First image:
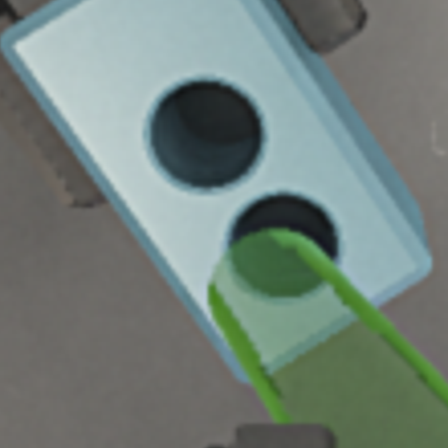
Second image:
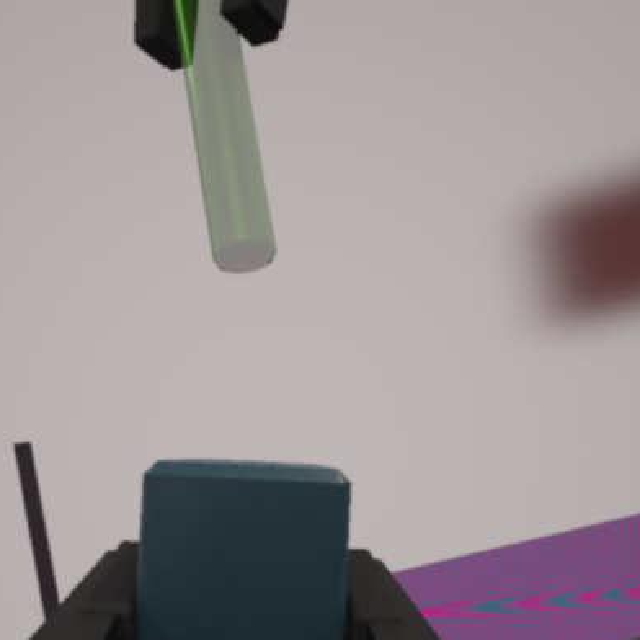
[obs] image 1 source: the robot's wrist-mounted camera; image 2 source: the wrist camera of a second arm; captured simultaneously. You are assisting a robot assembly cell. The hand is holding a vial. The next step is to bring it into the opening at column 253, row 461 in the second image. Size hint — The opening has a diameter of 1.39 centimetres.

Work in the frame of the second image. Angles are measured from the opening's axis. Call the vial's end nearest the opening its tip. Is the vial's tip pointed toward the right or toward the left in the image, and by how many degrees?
Toward the right, 11°

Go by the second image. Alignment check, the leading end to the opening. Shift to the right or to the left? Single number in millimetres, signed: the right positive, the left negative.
4

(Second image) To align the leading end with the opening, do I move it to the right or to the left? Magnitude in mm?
right, 4 mm

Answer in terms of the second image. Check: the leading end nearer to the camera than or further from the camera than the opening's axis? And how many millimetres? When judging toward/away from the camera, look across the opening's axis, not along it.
nearer, 5 mm

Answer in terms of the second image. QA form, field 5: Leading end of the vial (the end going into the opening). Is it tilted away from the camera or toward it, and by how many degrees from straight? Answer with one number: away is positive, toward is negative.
-9°

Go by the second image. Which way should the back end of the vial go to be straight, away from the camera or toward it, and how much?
Toward the camera, 9 degrees.

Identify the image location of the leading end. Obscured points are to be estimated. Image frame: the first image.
(269, 288)

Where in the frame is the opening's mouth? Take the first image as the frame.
(283, 247)

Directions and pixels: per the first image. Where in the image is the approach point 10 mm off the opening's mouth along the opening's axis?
(280, 268)

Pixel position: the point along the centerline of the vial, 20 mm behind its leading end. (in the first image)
(315, 348)

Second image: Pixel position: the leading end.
(245, 260)

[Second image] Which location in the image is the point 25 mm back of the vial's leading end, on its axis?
(227, 147)

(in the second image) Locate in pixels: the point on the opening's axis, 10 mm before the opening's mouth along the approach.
(255, 413)

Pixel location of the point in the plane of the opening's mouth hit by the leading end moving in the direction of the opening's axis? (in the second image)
(236, 461)

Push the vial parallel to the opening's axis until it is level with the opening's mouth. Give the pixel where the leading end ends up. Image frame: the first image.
(283, 201)

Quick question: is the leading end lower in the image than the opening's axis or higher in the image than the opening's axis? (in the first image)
higher
